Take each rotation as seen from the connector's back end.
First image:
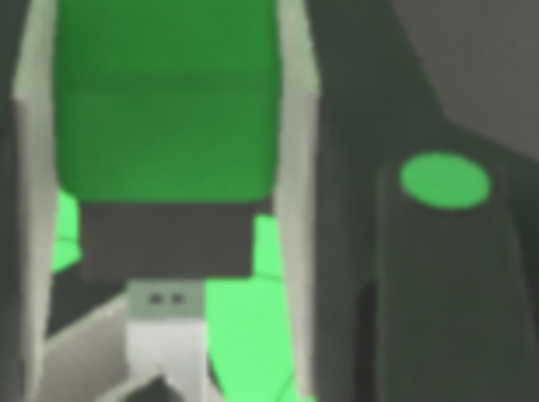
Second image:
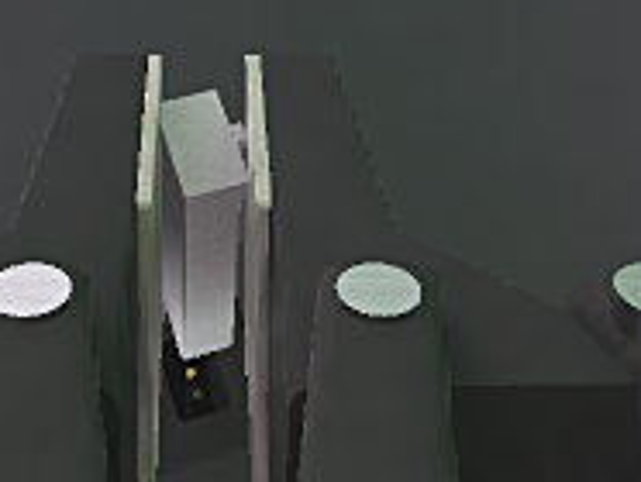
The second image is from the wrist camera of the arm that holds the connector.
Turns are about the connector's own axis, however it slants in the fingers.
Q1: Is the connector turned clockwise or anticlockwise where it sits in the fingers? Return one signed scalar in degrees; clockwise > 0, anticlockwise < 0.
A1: -17
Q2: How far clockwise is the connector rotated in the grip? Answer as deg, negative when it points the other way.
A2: -17
